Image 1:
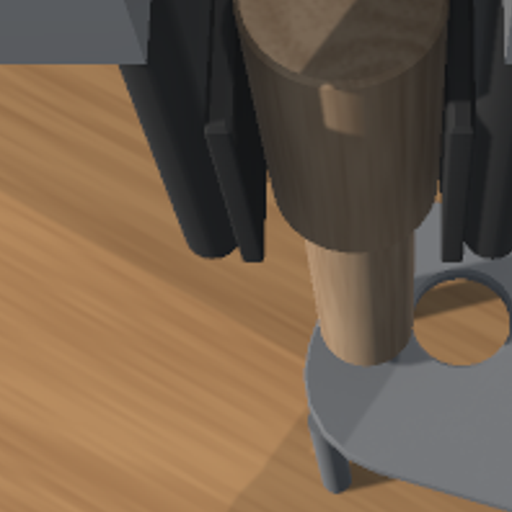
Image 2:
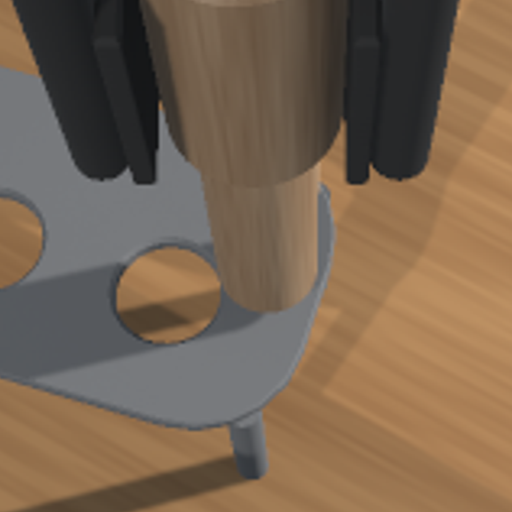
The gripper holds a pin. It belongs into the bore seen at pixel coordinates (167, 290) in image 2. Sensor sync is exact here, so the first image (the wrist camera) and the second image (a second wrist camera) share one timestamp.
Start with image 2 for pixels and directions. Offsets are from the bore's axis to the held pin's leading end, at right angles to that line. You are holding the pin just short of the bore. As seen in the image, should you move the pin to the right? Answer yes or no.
No

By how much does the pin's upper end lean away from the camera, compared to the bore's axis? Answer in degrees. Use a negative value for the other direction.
1
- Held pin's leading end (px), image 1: (366, 322)
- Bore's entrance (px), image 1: (461, 317)
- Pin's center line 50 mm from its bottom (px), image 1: (351, 132)
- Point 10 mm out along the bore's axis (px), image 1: (464, 288)
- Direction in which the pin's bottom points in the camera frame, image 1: [0.00, 0.25, 0.97]
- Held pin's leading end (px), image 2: (267, 266)
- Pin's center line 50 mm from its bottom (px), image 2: (250, 57)
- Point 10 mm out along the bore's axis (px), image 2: (158, 261)
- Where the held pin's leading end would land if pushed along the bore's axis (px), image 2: (268, 275)
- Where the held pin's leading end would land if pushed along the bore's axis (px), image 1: (367, 331)

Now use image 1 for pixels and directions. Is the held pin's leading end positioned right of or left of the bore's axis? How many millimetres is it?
Left, 13.7 mm

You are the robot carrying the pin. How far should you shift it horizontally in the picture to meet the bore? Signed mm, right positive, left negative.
+13.7 mm
